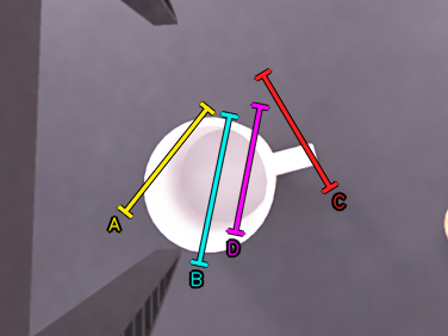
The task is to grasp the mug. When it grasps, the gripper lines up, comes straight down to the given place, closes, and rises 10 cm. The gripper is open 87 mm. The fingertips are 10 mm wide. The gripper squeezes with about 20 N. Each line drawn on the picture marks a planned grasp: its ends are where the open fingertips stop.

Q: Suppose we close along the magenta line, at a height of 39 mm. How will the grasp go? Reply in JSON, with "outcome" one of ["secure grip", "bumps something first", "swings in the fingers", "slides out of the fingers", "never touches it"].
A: {"outcome": "bumps something first"}
